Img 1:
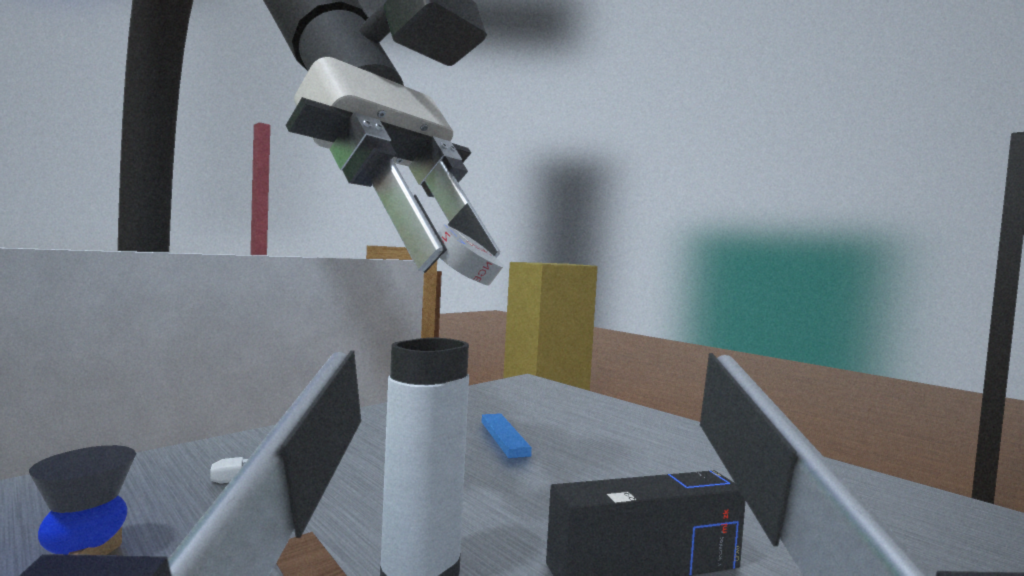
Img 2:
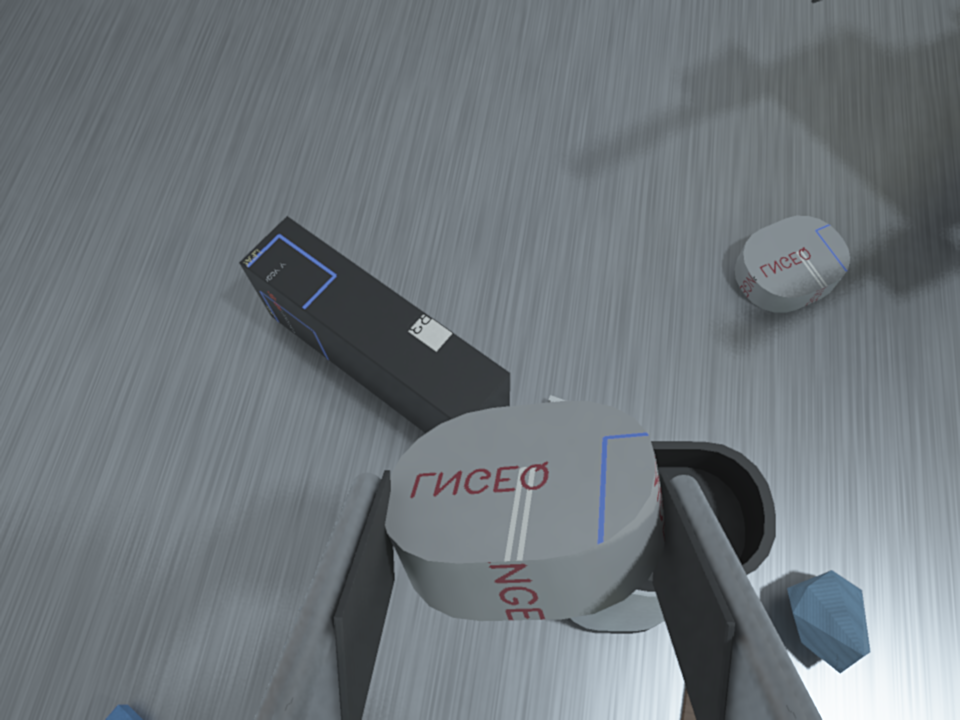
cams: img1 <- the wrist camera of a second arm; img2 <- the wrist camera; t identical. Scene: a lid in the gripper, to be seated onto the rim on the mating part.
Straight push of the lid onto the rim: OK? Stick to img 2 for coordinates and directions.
No. Tilt the lid's upper end 13° right and 31° down in the image, pivoting on its bottom. Roll it 4° counterclockwise, as seen from its upper end. Move the lid 33 mm right and 12 mm up in the image. Then slide it straight on.

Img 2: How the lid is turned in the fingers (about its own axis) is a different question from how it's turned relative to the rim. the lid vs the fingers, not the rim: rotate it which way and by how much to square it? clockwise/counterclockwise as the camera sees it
counterclockwise, 8°

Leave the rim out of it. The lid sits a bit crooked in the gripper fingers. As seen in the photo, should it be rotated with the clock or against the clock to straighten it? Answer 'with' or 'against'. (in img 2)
against
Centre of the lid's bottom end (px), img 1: (459,264)
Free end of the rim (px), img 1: (431,344)
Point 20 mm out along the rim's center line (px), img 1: (432,302)
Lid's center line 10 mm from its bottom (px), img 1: (470,250)
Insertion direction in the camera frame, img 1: [-0.05, 1.00, 0.06]
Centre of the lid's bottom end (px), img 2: (533,533)
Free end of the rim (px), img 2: (682,509)
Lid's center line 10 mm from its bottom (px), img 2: (519,488)
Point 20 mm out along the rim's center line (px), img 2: (705,484)
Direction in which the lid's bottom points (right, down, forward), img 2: [0.25, 0.80, 0.55]
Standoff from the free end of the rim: 38 mm
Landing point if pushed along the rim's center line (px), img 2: (526,569)
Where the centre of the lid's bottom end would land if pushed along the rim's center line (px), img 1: (456,333)
